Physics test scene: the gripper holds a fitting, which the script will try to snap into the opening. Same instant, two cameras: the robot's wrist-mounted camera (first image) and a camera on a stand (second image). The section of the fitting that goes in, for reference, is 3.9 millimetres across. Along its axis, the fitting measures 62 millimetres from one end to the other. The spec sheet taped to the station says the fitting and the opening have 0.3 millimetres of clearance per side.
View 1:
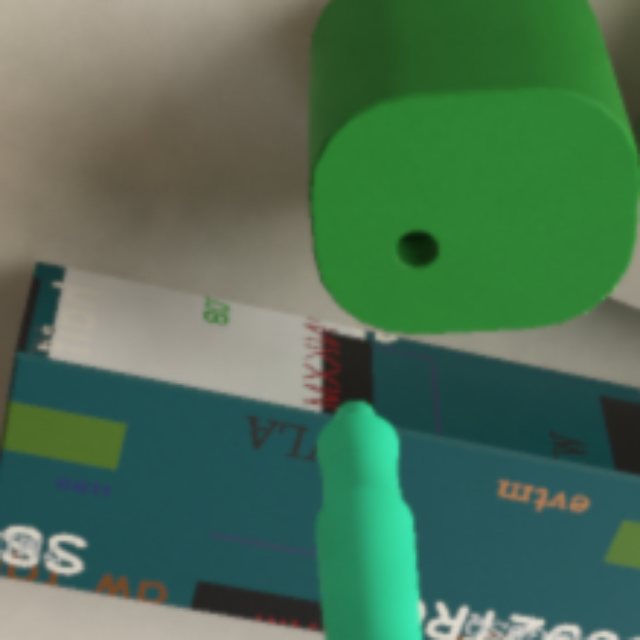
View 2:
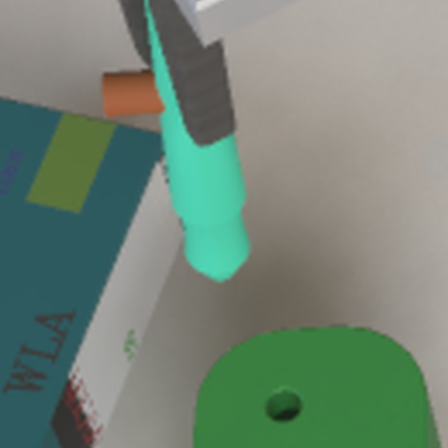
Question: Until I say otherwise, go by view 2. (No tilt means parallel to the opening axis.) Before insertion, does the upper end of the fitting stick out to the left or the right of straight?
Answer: right
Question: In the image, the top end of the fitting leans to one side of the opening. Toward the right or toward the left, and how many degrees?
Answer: Toward the right, 4°
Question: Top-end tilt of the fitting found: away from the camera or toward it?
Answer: The top end is tilted 3° toward the camera.
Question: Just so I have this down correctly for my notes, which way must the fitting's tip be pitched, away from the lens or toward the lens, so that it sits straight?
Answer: Toward
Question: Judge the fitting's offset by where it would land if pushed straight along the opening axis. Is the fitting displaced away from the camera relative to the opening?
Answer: Yes
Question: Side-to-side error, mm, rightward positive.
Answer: -1.9 mm
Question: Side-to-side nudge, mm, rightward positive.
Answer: 1.9 mm
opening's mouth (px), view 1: (416, 250)
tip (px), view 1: (355, 417)
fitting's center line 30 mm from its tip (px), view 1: (371, 615)
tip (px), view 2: (220, 266)
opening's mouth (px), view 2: (283, 405)
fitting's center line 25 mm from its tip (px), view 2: (202, 162)
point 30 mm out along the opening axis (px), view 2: (244, 286)
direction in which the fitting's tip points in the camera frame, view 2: [-0.05, 0.48, 0.87]
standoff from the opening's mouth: 22.5 mm
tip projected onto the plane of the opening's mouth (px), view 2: (250, 355)
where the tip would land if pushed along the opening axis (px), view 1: (350, 288)
